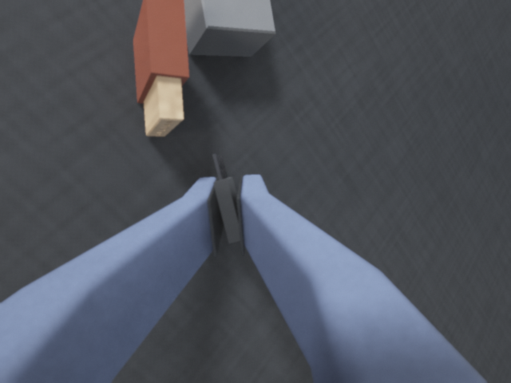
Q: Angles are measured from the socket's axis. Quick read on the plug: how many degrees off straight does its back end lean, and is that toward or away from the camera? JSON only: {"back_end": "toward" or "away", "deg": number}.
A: {"back_end": "away", "deg": 2}

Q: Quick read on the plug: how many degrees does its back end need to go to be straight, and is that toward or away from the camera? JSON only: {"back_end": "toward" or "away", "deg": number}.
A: {"back_end": "toward", "deg": 2}

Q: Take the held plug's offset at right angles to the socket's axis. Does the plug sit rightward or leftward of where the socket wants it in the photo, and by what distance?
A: Rightward, 16.8 mm

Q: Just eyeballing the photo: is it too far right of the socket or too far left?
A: It's too far right.

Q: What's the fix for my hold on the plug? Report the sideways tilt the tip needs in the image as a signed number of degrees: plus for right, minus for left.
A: 11°

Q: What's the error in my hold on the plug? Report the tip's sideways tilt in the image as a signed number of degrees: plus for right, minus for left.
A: -11°

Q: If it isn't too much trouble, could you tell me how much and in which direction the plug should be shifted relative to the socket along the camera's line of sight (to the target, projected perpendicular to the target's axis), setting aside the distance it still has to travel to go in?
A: 8.0 mm toward the camera
